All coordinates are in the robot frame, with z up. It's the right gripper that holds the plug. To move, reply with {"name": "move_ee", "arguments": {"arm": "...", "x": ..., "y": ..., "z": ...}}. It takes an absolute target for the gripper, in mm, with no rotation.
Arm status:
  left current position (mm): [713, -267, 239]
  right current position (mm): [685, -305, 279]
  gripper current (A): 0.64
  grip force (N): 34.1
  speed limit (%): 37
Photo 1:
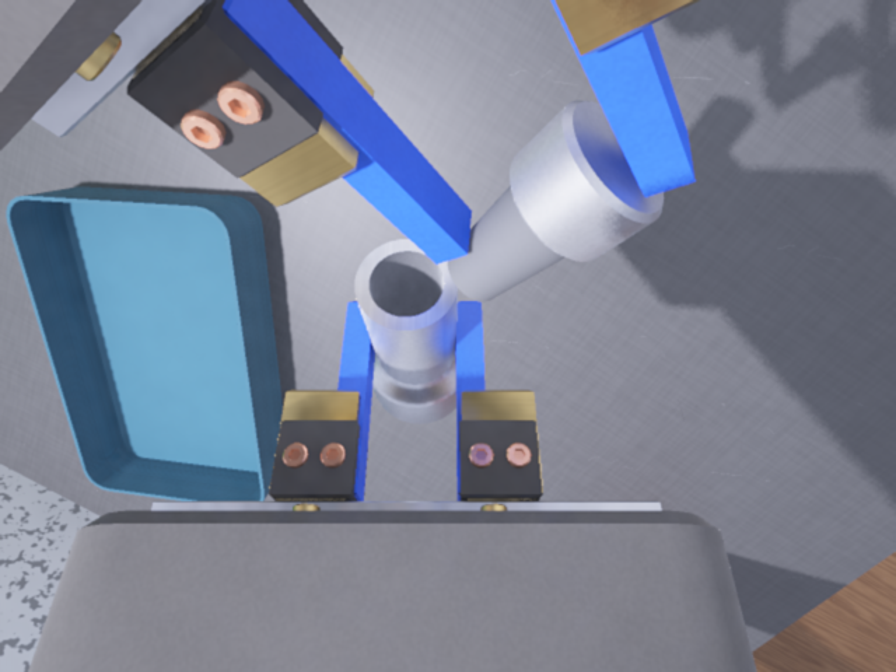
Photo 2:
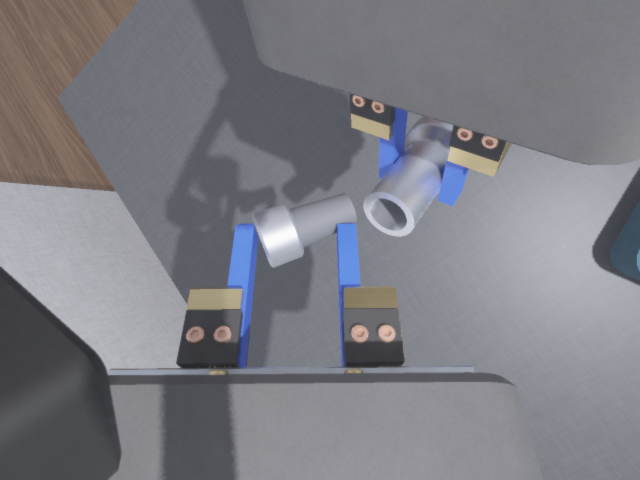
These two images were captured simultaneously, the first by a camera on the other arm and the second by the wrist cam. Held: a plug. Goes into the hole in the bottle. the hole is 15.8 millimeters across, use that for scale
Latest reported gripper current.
0.64 A
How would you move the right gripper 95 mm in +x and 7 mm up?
{"name": "move_ee", "arguments": {"arm": "right", "x": 780, "y": -305, "z": 286}}
